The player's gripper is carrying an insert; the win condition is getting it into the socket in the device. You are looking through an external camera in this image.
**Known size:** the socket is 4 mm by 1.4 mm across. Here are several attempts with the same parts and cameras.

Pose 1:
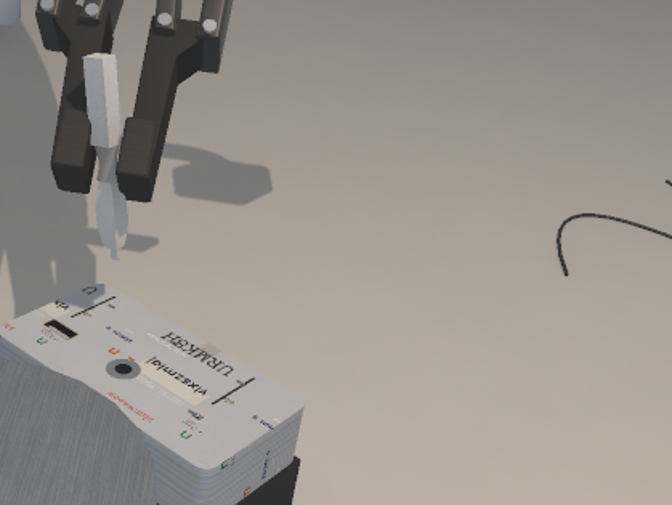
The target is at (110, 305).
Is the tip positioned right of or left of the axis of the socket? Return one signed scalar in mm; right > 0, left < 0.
0.5

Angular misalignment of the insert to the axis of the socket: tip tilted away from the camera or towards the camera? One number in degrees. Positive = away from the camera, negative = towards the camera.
-7

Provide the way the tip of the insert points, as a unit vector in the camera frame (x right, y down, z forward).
[0.04, 0.90, 0.43]

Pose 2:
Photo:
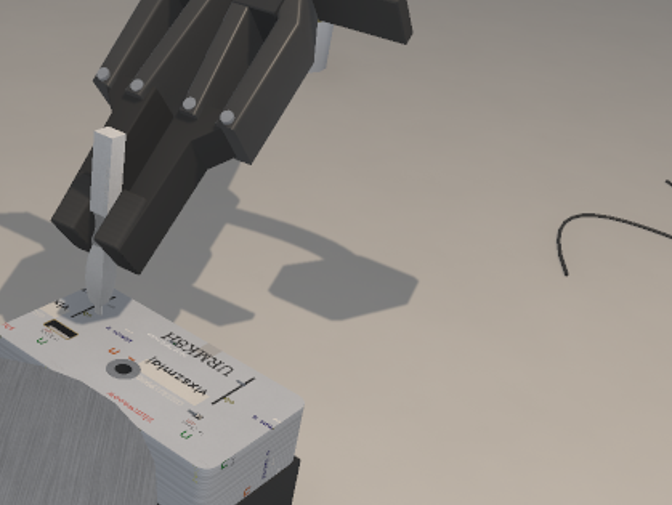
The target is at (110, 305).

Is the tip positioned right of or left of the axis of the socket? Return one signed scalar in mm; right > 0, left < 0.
-4.3

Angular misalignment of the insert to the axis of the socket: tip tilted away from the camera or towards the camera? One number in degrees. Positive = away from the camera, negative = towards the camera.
0

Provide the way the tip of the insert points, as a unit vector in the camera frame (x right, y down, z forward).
[-0.10, 0.85, 0.52]

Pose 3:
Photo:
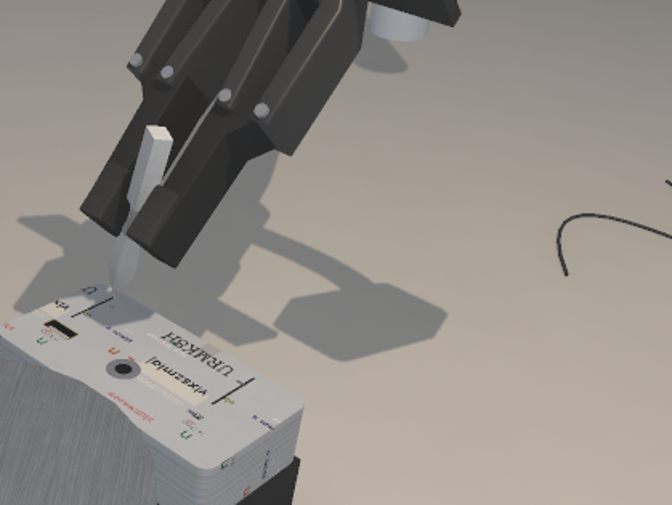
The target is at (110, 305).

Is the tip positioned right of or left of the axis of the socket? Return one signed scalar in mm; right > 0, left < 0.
0.7

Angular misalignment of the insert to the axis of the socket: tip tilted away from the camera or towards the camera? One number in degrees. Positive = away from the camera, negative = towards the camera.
8

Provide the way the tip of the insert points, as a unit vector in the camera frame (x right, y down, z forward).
[-0.26, 0.74, 0.62]

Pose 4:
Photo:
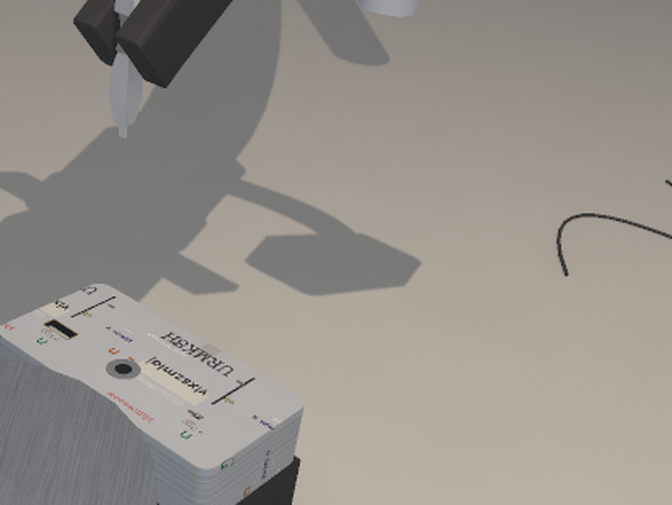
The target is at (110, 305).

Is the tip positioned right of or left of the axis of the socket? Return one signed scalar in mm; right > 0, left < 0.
0.0

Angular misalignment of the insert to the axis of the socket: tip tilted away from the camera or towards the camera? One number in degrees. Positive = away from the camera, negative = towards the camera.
0

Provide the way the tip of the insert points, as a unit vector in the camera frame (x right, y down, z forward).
[-0.10, 0.84, 0.53]

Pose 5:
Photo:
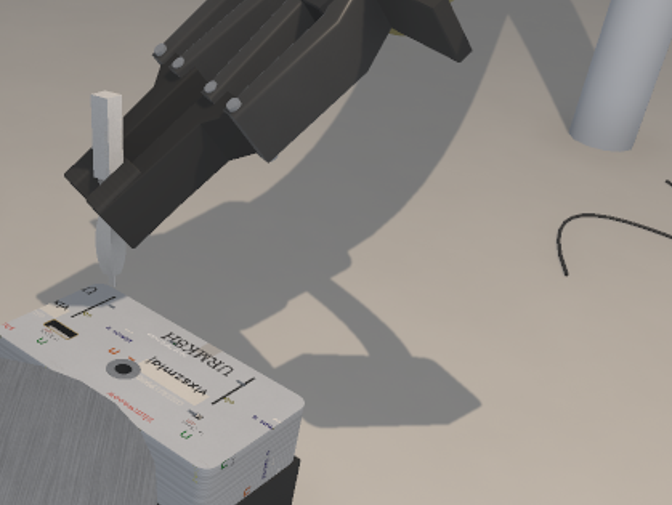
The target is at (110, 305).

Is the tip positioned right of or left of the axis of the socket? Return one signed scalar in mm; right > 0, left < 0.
0.0

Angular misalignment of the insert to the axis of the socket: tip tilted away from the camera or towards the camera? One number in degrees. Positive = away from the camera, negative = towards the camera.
-6

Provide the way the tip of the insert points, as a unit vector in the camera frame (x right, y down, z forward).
[-0.01, 0.89, 0.45]

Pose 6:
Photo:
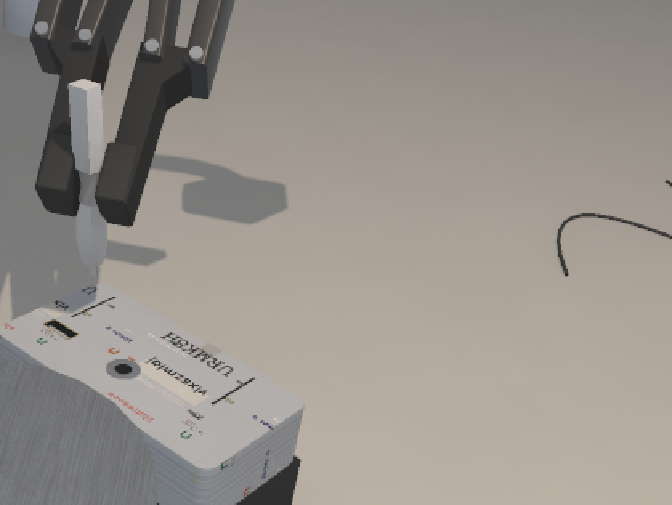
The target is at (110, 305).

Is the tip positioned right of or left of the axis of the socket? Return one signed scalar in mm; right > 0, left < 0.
-6.7

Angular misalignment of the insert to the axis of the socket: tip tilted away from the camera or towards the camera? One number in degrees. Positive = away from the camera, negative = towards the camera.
0

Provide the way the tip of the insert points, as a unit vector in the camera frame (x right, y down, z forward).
[-0.01, 0.84, 0.54]

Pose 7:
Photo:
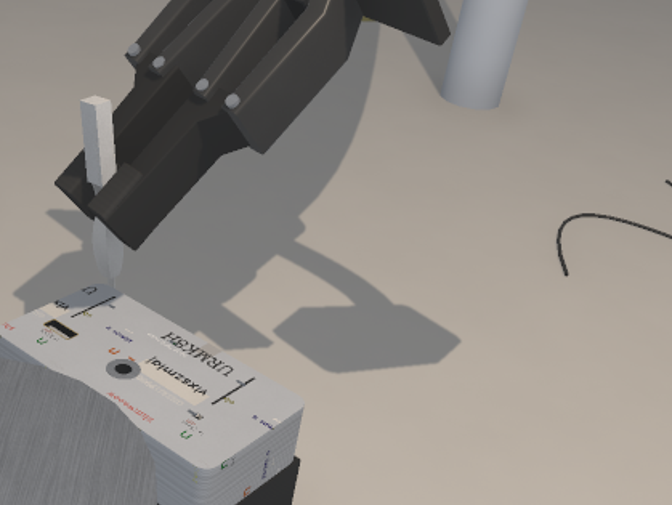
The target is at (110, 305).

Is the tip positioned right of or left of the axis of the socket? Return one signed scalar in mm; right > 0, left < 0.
-0.2

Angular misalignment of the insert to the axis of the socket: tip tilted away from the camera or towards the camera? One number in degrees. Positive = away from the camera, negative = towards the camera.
-2

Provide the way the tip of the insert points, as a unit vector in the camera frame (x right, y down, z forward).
[0.04, 0.87, 0.50]

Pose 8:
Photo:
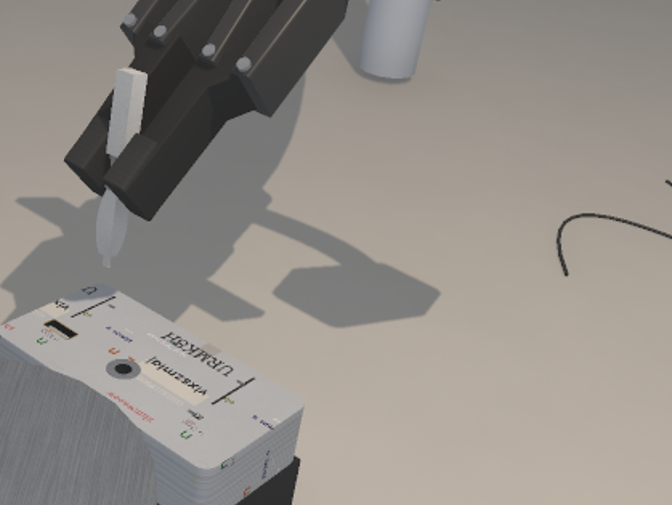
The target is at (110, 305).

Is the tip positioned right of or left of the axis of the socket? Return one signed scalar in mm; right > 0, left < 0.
-2.6

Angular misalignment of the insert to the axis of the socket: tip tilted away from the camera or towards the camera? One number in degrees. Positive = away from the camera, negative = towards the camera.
-8

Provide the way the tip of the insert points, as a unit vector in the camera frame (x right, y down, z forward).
[-0.16, 0.91, 0.39]
